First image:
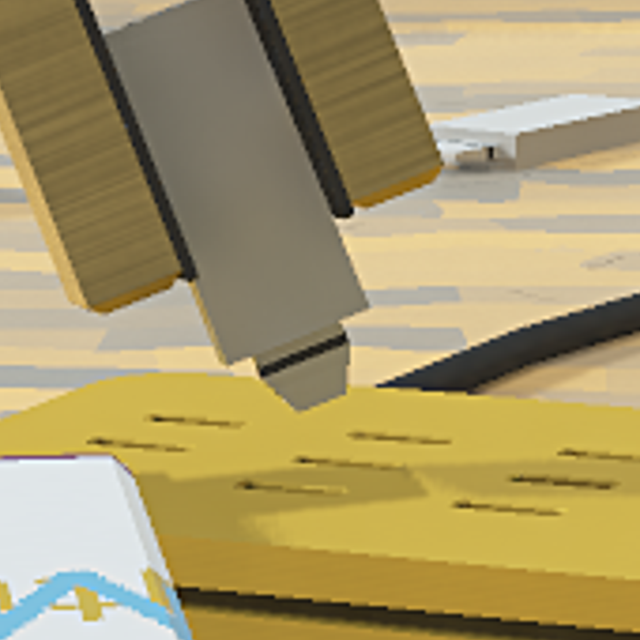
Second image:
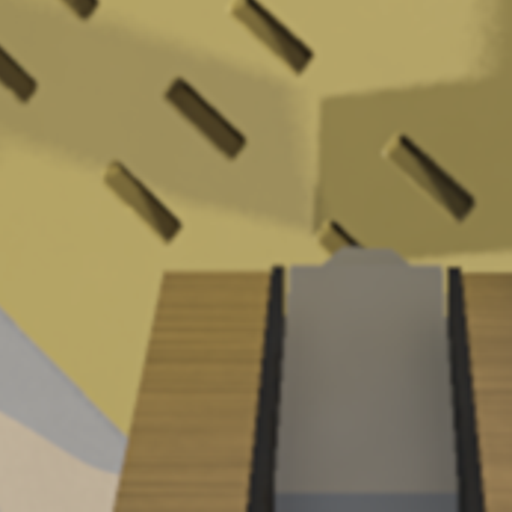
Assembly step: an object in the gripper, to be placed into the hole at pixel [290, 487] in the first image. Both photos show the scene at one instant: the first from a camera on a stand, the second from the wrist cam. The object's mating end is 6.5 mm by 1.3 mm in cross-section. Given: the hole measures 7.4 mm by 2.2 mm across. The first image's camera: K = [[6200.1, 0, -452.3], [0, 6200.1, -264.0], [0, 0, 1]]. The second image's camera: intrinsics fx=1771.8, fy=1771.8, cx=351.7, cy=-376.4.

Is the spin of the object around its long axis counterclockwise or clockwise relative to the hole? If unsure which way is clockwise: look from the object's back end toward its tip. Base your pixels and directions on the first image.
counterclockwise
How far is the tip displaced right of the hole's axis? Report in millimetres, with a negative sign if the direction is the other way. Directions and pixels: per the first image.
2.3
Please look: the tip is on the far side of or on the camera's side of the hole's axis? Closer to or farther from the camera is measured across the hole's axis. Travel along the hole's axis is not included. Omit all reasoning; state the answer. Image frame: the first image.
far side
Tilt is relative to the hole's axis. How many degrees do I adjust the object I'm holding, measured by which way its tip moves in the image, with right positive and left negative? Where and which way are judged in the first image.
-20°
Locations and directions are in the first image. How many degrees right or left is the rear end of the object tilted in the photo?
20° left.
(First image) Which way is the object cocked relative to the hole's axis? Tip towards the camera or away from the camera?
towards
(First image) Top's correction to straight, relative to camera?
5° toward the camera.
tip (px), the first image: [322, 403]
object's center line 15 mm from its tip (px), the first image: [240, 199]
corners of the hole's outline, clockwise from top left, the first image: [234, 486], [248, 480], [347, 489], [333, 495]
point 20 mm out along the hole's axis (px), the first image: [283, 196]
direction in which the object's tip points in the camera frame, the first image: [0.37, 0.93, -0.03]
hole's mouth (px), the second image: [428, 177]
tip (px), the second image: [366, 252]
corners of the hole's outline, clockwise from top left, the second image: [400, 132], [476, 201], [458, 223], [382, 154]
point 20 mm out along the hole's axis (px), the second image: [335, 277]
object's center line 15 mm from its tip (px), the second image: [366, 374]
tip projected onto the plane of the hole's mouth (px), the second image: [387, 229]
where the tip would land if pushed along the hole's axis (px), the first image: [323, 472]
